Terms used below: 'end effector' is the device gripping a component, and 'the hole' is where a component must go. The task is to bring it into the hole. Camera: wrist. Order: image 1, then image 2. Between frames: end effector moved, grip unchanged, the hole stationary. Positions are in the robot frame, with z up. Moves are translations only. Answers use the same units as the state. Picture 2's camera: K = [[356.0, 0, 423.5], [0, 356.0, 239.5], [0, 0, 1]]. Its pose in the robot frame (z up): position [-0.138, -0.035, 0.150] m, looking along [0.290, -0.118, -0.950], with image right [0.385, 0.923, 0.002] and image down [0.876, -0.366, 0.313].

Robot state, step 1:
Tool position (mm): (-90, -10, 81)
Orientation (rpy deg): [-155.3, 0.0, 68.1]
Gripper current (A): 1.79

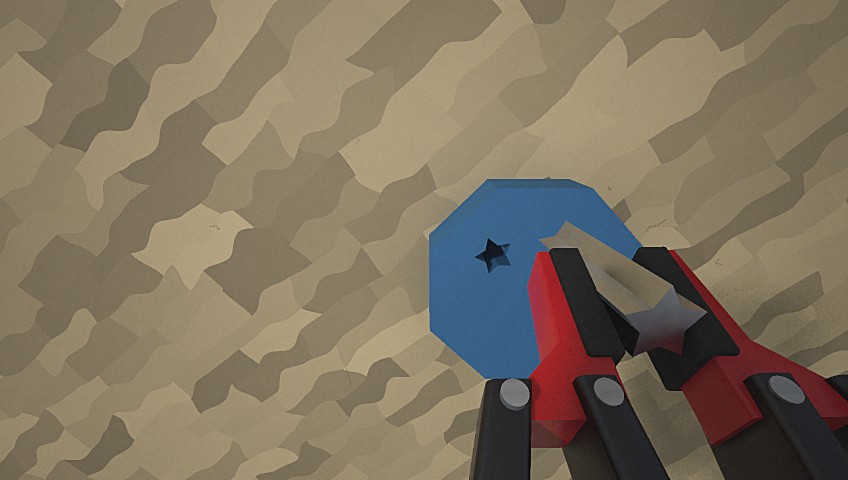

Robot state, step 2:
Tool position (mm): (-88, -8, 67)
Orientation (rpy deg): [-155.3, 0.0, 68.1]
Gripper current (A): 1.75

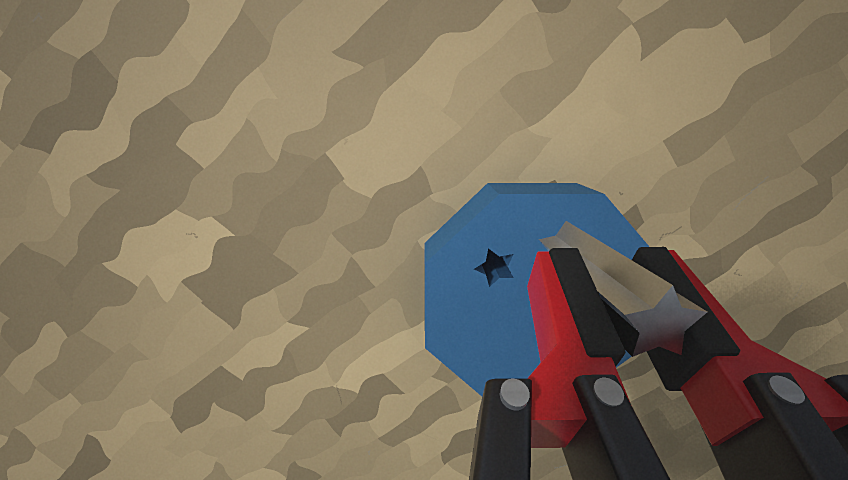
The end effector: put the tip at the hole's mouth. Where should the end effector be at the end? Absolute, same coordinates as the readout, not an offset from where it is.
(-79, -28, 44)
